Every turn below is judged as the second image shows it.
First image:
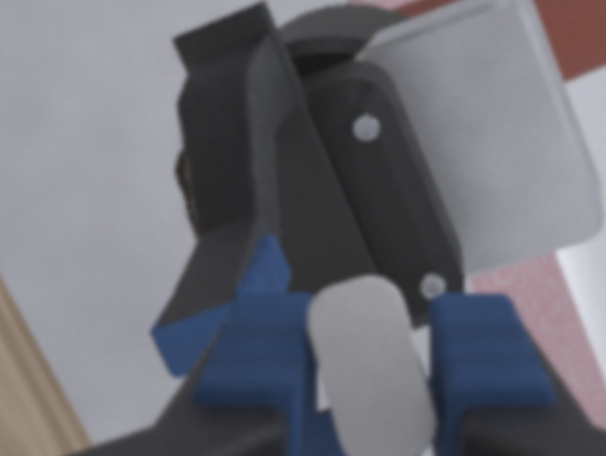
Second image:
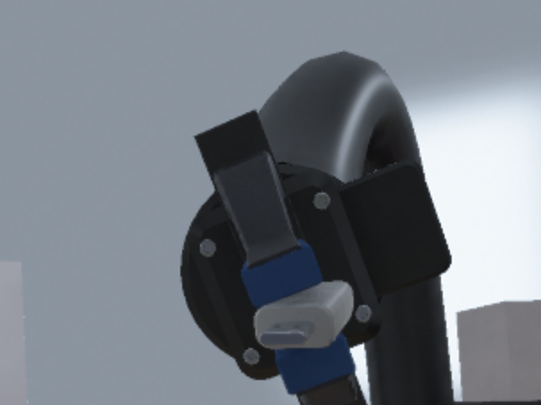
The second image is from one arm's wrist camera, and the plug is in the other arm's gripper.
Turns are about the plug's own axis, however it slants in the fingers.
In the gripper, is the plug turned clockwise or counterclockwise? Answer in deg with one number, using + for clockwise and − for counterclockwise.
16
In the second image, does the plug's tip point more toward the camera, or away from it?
Toward
